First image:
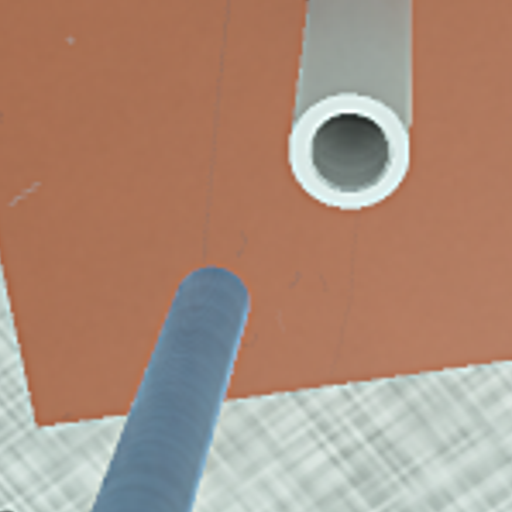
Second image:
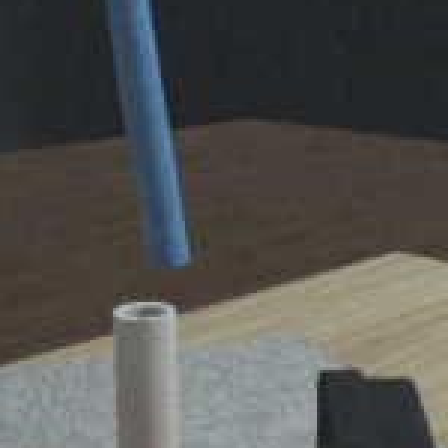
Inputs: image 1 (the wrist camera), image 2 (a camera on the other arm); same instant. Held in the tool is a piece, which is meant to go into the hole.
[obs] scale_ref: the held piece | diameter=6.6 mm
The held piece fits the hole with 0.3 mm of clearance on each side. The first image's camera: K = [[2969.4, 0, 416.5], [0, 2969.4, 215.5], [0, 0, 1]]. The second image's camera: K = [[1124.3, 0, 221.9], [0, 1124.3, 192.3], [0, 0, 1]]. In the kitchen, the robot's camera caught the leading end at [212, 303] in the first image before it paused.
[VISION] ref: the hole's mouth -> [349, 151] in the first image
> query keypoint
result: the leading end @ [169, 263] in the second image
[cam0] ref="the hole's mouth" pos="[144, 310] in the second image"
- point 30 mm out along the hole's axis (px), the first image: [341, 270]
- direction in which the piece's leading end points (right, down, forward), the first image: [0.01, -0.21, 0.98]
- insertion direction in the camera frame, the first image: [0.00, -0.35, 0.94]
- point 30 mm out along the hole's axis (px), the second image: [139, 142]
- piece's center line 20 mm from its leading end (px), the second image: [149, 141]
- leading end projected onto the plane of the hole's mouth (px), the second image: [171, 336]
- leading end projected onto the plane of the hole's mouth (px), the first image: [221, 252]
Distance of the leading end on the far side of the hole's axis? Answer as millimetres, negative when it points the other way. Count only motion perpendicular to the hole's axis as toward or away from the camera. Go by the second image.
-14.9
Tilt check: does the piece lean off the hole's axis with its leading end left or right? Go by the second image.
right
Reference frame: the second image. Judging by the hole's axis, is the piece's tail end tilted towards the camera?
no
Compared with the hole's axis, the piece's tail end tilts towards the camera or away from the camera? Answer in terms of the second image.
away
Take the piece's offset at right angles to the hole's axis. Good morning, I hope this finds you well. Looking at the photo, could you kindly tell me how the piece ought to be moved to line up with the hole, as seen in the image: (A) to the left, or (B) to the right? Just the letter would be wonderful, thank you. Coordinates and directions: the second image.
A
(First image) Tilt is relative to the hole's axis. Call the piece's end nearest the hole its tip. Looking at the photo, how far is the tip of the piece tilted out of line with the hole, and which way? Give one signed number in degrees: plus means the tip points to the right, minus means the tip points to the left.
2°
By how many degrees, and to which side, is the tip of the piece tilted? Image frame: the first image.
2° to the right
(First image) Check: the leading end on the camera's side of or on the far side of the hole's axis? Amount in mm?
11.4 mm to the far side
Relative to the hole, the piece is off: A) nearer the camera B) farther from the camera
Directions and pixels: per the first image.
B
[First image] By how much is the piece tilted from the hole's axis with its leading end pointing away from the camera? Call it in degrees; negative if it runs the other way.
8
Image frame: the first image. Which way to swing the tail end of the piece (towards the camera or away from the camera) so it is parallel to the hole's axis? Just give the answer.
away
